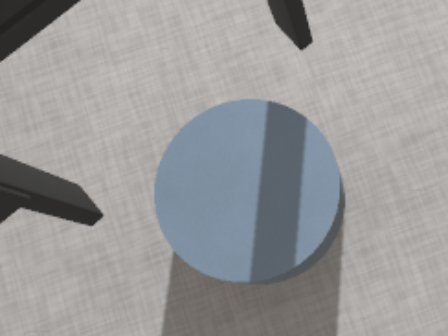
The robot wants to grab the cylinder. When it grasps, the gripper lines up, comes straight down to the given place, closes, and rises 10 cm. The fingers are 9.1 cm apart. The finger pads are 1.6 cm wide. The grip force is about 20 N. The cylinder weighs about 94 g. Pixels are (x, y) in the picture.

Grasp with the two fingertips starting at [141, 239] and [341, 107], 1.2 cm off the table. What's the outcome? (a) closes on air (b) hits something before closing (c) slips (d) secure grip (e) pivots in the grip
d
